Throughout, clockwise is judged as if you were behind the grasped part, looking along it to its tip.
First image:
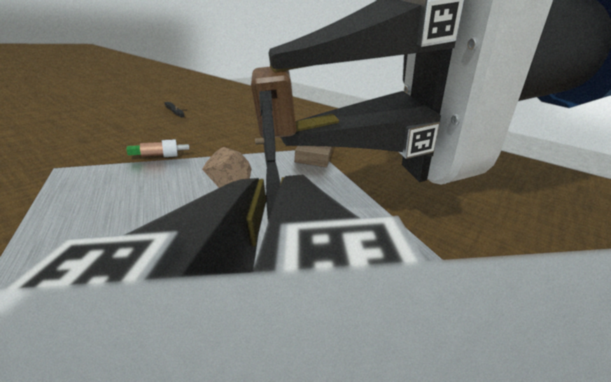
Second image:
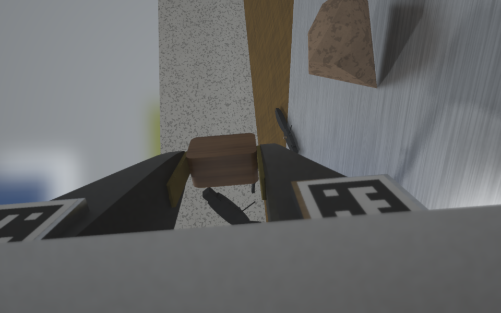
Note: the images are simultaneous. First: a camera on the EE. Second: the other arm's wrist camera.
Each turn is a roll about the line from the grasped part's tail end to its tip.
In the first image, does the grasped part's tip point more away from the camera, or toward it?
away

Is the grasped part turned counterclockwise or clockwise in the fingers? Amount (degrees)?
clockwise, 10.0°

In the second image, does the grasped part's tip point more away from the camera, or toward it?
toward
